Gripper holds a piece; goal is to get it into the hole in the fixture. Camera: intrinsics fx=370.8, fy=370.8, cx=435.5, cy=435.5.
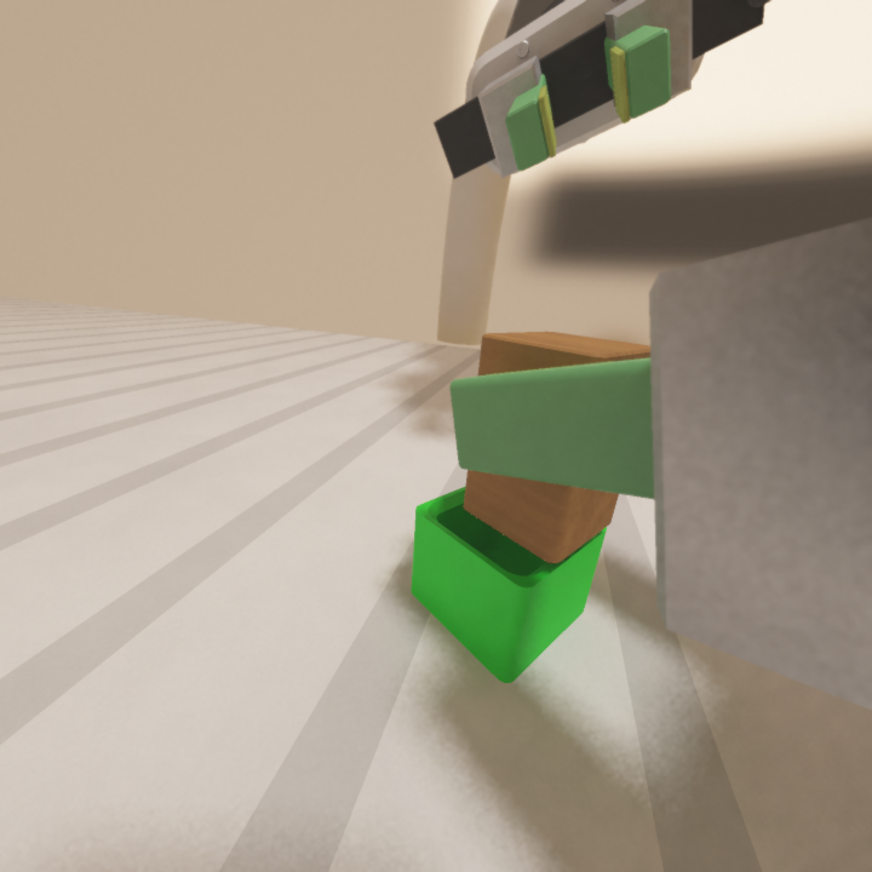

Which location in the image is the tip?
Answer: (535, 515)
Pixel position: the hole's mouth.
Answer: (510, 517)
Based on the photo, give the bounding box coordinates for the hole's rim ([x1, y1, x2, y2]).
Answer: [431, 479, 589, 572]
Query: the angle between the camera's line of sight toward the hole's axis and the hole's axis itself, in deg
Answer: 58
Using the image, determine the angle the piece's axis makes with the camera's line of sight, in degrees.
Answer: 59
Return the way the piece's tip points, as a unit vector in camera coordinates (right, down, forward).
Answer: [-0.07, 0.93, 0.37]
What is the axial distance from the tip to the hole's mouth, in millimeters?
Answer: 2.5
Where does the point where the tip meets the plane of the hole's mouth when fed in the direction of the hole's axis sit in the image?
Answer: (534, 524)
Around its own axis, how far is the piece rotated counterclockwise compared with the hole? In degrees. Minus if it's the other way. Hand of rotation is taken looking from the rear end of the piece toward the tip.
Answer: 0
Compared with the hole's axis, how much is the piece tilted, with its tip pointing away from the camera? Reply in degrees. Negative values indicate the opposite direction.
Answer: 0
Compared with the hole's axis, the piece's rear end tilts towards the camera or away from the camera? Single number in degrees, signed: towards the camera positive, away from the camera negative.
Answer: 0
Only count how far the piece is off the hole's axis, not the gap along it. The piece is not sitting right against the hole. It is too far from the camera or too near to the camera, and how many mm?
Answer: Too near to the camera, by 0.9 mm.
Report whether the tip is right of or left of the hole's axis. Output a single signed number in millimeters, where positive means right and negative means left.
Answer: 5.3
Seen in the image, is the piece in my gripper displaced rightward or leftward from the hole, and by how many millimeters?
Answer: Rightward, 5.3 mm
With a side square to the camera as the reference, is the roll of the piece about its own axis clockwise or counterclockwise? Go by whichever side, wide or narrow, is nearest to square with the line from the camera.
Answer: clockwise
